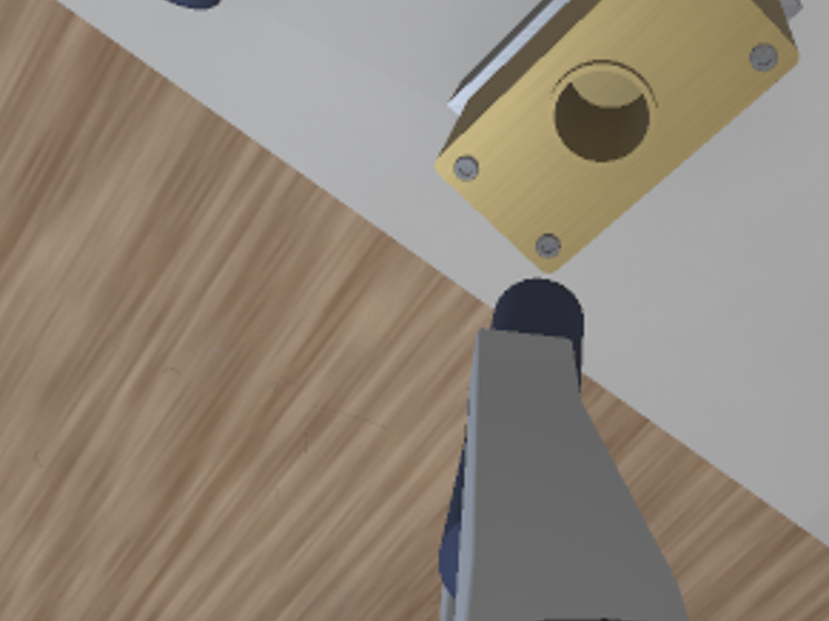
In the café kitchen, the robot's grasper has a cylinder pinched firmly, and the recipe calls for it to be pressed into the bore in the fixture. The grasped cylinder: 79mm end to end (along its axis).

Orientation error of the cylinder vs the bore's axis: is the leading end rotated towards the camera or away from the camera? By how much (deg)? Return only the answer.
Away, 4°

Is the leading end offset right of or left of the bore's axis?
Left

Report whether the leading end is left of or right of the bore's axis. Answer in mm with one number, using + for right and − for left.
-4.2

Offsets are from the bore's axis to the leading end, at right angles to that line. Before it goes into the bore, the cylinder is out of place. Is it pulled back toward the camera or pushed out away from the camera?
Pushed out

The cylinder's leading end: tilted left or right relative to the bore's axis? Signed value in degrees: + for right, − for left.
-2

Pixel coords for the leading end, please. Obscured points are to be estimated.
[538, 316]

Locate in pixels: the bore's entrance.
[601, 117]

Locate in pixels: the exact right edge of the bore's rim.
[648, 126]

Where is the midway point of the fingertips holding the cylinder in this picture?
[506, 446]

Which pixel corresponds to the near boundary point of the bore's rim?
[611, 71]

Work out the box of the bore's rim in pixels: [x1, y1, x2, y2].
[554, 71, 649, 161]

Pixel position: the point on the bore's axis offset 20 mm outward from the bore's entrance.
[595, 152]

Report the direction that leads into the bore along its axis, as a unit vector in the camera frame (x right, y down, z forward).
[0.13, -0.42, 0.90]

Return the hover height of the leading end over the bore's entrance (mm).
26.9 mm

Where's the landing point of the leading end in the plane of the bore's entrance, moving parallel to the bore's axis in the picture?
[552, 256]

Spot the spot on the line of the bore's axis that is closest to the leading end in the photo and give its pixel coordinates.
[593, 165]

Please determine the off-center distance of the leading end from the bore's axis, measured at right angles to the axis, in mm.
32.1 mm

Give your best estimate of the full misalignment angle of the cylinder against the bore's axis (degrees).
5°
